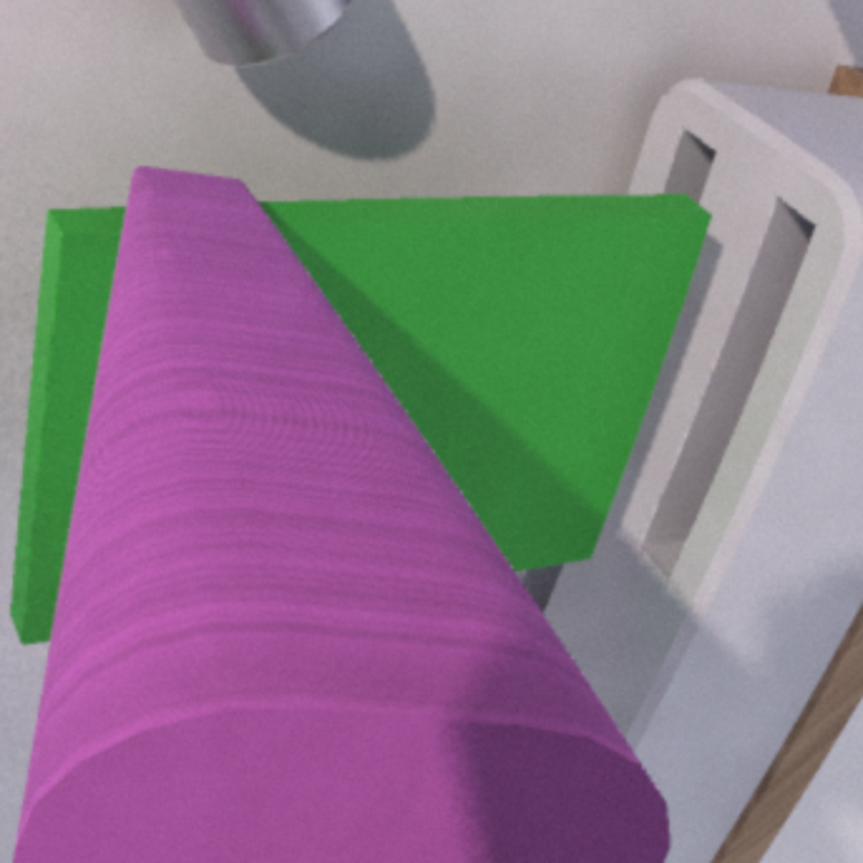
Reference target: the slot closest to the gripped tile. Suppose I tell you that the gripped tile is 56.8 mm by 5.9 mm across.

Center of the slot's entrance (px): [722, 399]
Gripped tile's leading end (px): [639, 387]
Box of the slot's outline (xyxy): [639, 197, 814, 579]
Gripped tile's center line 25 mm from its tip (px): [492, 402]
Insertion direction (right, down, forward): [0.94, -0.04, 0.33]
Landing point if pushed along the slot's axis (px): [694, 384]
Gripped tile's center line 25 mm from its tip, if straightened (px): [492, 395]
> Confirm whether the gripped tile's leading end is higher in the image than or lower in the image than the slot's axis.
Higher
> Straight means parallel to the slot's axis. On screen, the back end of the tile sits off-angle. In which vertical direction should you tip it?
Up
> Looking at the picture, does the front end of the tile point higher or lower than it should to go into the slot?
higher
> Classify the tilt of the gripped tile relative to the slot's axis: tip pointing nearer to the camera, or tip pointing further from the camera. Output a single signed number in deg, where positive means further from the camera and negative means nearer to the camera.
-1
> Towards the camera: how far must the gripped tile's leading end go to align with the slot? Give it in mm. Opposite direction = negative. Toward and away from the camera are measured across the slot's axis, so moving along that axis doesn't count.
6
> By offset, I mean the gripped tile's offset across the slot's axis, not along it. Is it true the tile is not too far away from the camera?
No
